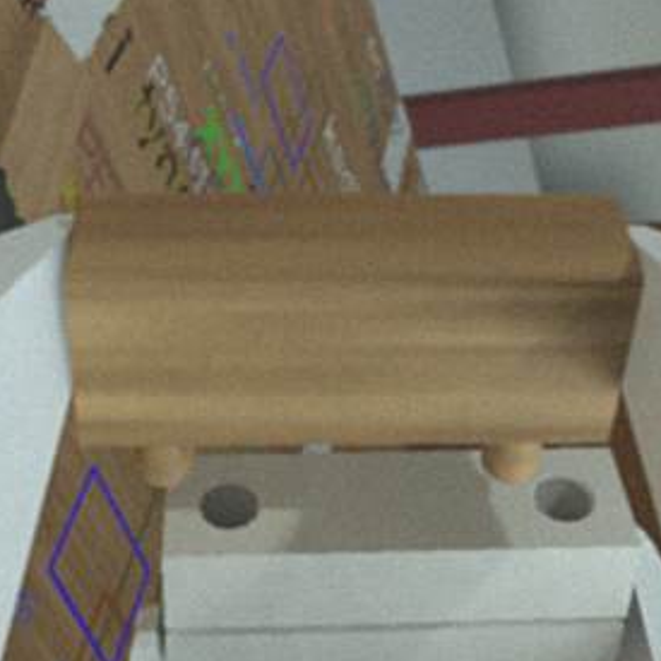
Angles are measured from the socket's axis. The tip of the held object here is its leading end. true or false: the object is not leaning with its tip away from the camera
false
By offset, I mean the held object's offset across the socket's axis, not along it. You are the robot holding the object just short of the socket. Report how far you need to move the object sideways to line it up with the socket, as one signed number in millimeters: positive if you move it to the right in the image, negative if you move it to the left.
+6 mm
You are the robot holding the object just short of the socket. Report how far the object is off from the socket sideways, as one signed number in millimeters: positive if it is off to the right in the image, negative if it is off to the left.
-6 mm
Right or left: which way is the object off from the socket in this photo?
It's off to the left.
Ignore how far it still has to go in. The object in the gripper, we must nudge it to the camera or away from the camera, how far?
Away from the camera, 1 mm.
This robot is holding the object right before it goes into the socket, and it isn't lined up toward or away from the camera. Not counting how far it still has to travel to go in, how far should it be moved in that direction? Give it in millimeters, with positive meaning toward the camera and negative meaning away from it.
-1 mm
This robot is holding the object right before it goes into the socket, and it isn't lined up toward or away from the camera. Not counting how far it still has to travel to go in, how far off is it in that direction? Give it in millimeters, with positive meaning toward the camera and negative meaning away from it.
+1 mm
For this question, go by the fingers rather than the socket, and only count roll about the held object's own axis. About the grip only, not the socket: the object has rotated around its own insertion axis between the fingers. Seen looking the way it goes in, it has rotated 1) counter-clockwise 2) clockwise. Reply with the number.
1
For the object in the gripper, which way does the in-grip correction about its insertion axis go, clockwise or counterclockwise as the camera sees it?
clockwise
